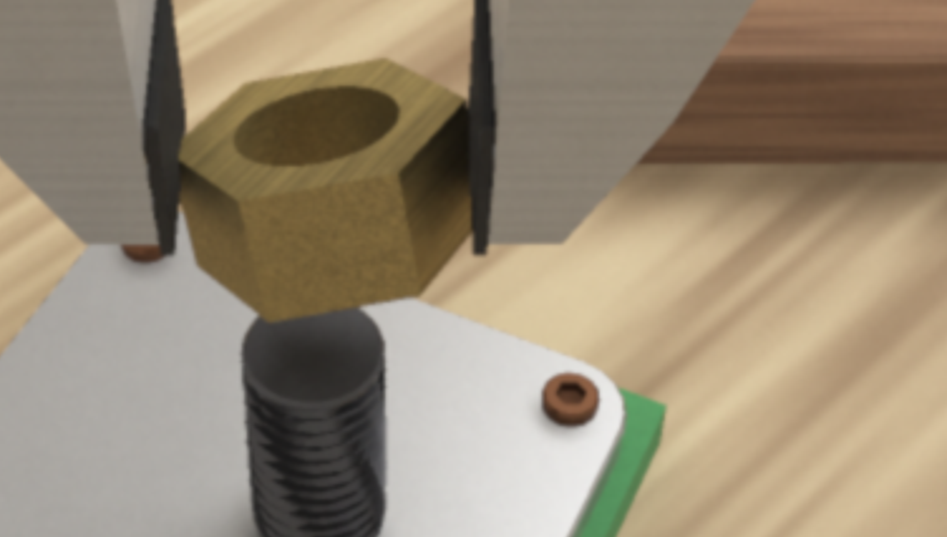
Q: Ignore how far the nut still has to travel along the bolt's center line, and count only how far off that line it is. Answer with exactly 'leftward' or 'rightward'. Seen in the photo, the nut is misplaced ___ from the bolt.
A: rightward
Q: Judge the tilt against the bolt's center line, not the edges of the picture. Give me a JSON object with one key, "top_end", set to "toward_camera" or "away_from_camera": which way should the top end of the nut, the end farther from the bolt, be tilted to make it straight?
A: {"top_end": "toward_camera"}
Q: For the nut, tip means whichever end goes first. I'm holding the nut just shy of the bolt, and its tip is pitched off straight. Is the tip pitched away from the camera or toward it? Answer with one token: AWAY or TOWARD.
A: TOWARD
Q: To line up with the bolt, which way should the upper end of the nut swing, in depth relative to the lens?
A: Toward the lens
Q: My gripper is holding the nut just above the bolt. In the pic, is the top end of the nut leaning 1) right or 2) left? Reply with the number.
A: 2
